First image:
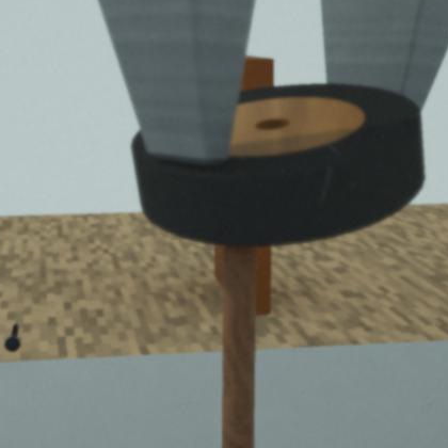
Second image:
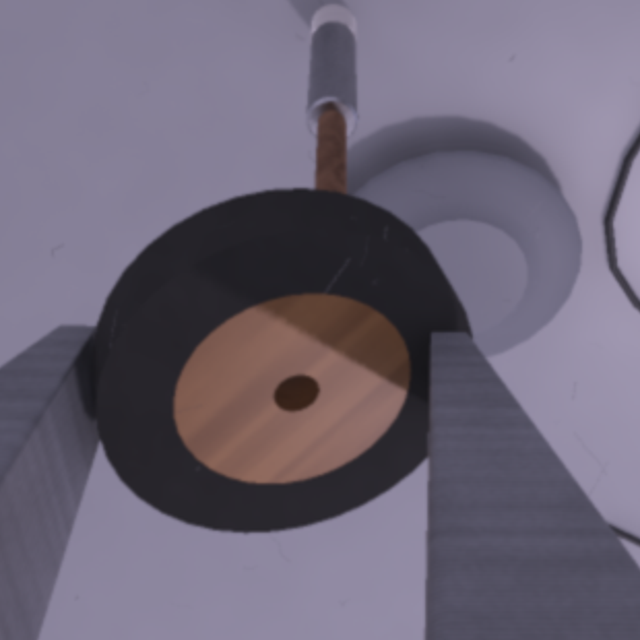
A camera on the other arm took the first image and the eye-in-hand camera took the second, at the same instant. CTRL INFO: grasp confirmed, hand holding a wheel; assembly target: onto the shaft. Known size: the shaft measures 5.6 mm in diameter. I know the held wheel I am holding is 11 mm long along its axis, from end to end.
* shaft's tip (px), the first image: x=239, y=246
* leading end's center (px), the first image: x=279, y=187
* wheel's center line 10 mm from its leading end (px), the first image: x=273, y=131
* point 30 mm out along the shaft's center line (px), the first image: x=241, y=68
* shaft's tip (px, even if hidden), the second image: x=328, y=315
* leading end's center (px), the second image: x=280, y=341
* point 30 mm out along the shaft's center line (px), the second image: x=324, y=468
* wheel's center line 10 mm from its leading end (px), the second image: x=294, y=387
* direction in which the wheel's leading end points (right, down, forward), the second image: [-0.34, -0.49, 0.80]
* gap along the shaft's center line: 9.8 mm
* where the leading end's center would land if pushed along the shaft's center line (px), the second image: x=283, y=297
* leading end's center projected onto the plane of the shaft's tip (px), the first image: x=278, y=243

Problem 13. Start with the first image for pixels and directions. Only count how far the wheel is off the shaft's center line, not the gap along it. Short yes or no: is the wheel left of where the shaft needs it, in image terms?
No

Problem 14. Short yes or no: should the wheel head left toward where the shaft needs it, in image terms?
Yes

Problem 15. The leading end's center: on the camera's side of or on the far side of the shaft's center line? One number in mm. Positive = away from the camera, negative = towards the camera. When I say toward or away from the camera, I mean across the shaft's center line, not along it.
2.4

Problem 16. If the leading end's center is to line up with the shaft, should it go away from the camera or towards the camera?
towards

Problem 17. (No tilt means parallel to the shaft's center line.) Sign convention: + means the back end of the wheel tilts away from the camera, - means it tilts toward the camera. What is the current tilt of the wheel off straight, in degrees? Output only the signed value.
-11.8

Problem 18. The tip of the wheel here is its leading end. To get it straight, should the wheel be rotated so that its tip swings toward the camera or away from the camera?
Toward the camera

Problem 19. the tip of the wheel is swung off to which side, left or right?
right

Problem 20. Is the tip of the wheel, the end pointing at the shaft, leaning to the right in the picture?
Yes
